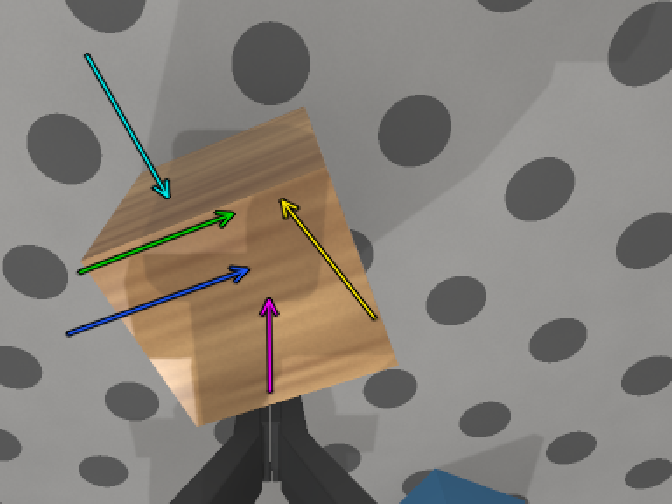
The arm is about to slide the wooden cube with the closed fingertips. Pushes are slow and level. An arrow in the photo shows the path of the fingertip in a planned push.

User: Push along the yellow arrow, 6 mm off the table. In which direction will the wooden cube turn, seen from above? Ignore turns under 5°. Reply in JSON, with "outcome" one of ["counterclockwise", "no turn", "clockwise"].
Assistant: {"outcome": "counterclockwise"}
